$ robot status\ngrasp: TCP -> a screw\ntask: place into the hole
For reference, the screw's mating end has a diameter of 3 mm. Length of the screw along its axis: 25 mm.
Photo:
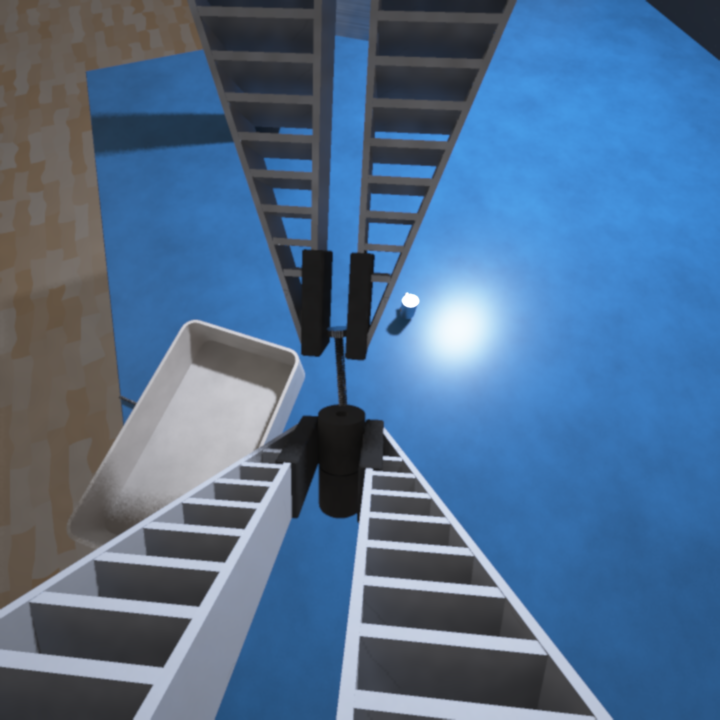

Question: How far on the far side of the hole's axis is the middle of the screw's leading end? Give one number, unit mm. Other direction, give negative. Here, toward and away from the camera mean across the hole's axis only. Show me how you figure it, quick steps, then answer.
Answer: Tip at (343, 404), hole at (341, 413)
Gap along the axis ≈ 1.9 mm
Pushed straight in, it lands at (342, 409)
Its miss has a component of 4.0 px away from the camera
Scale that way ≈ 1.38 px/mm
Offset = 4.0 / 1.38 = 2.9 mm
Answer: 2.9
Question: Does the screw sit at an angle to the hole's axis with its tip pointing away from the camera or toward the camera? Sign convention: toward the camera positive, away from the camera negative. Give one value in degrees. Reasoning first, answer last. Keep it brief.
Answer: If it were straight, the screw would be seen about 66° from end-on
It's seen about 66° from end-on
Its back end leans 66 - 66 = 0°
Answer: 0
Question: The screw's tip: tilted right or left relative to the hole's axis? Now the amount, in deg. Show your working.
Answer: Tip at (343, 404)
20 mm back along its center line: (339, 343)
If it were straight, that would be at (343, 343)
The difference has a component of 4.6 px left
At about 3.31 px/mm, that's 4.6 / 3.31 = 1.4 mm
Its back end leans asin(1.4 / 20) = 4° that way, so its tip points right
Answer: right, 4°
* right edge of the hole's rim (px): (347, 414)
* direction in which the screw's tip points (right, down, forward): [0.04, 0.96, 0.29]
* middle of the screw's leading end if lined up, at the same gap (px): (341, 408)
